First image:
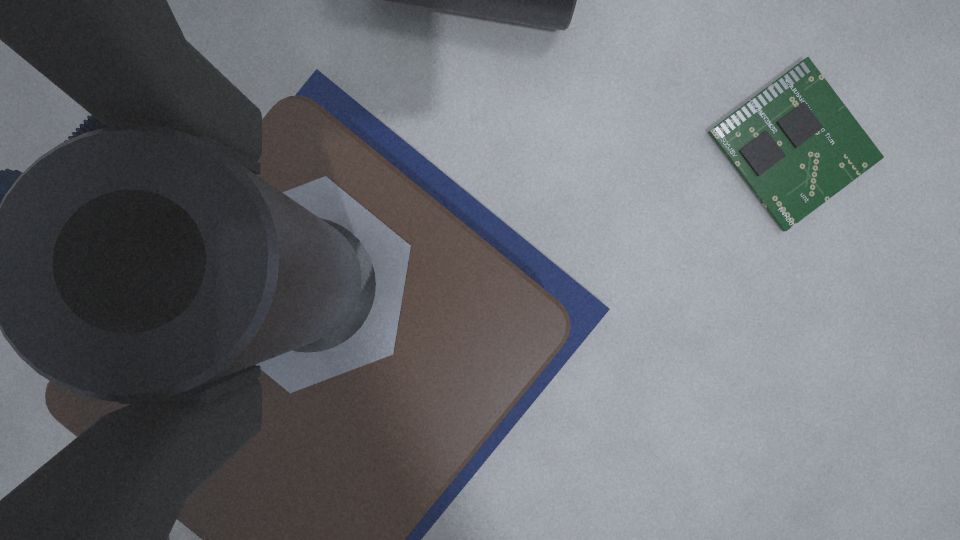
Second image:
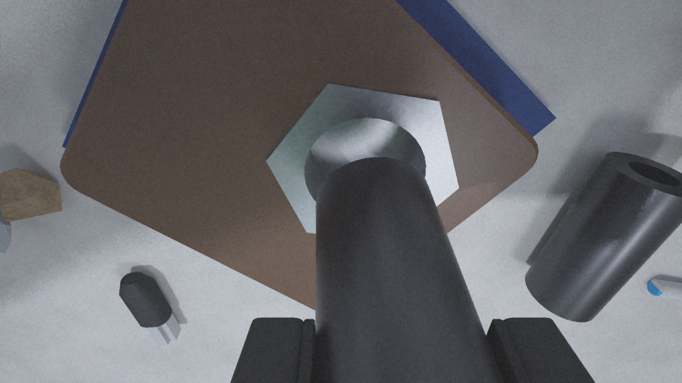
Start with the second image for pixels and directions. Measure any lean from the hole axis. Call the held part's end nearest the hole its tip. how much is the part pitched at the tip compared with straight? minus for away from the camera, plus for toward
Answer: +6°
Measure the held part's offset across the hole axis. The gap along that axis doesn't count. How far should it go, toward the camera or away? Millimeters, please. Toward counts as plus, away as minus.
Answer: +2 mm
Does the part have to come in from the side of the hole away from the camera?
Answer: Yes
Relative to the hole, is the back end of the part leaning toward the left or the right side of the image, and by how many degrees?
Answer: Toward the right side, 2 degrees
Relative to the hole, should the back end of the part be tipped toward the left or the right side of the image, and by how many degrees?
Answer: Toward the left side, 2 degrees
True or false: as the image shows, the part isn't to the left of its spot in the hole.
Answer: True
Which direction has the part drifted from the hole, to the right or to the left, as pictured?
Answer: It has drifted to the right.
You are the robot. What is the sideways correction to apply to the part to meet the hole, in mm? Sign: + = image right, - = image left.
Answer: -1 mm
